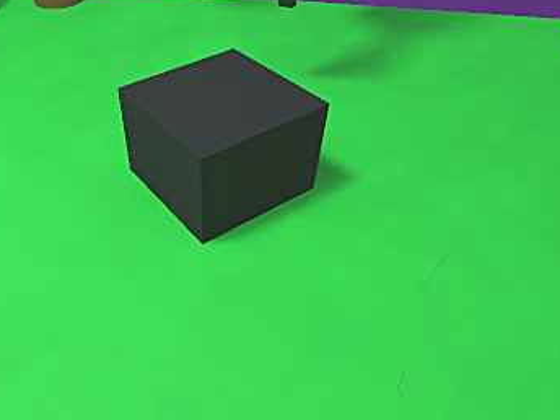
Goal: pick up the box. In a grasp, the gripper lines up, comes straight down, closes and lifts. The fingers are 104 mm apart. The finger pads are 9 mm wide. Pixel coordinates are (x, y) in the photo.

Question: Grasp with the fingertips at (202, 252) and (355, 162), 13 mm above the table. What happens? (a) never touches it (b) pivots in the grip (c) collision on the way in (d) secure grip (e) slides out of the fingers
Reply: a
